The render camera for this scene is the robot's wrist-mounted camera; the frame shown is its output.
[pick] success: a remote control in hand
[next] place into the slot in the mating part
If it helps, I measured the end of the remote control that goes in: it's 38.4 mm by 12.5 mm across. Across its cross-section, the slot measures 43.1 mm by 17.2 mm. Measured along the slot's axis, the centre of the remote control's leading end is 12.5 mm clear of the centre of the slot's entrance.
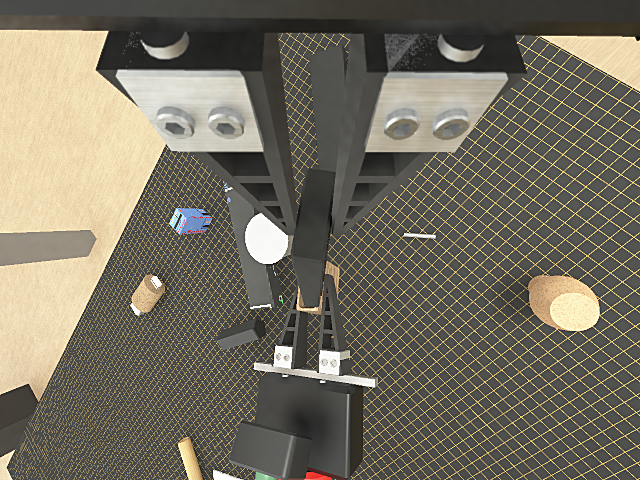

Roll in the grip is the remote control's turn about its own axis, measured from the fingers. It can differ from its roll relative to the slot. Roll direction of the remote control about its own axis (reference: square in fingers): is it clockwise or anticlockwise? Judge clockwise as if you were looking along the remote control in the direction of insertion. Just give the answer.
Clockwise
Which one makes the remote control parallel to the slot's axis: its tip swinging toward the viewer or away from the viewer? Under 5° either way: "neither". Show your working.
Tip at (314, 282)
50 mm back along its center line: (314, 267)
If it were straight, that would be at (281, 268)
The difference has a component of 25.7 px toward the viewer
At about 1.28 px/mm, that's 25.7 / 1.28 = 20.1 mm
Its rear end leans asin(20.1 / 50) = 24° that way, so its tip points away from the viewer
=> Toward
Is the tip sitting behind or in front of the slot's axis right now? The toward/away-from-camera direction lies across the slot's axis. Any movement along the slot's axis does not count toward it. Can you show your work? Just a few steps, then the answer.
Tip at (314, 282), slot at (309, 283)
Gap along the axis ≈ 12.5 mm
Pushed straight in, it lands at (321, 285)
Its miss has a component of 12.1 px toward the viewer
Scale that way ≈ 1.03 px/mm
Offset = 12.1 / 1.03 = 11.7 mm
=> In front
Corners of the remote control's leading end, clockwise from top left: (311, 260), (324, 262), (317, 306), (304, 304)
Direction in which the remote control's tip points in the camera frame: [-0.02, 0.34, 0.94]
